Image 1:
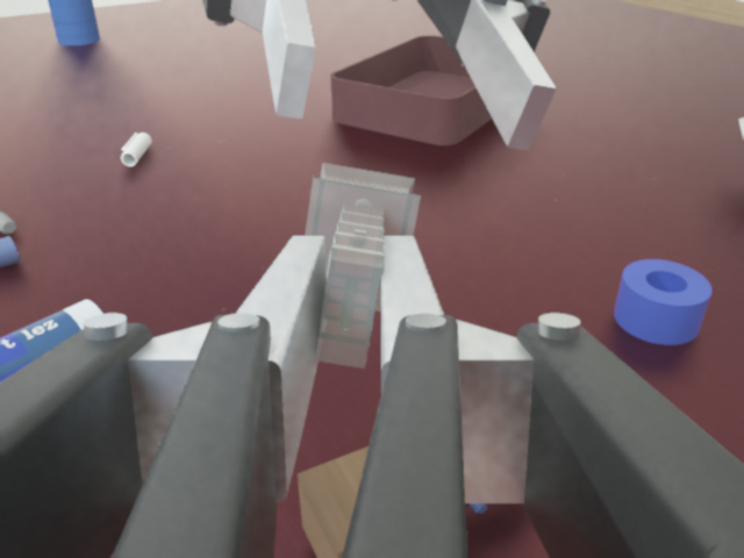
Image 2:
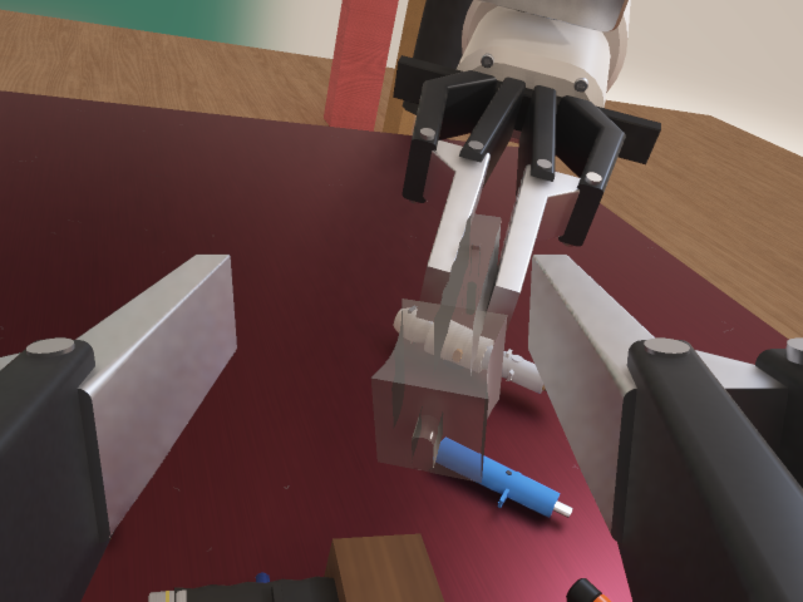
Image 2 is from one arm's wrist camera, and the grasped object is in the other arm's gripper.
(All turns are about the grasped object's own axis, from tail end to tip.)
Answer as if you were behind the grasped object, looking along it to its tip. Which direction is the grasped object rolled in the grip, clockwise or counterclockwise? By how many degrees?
clockwise, 10°

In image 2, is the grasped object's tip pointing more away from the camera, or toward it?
toward
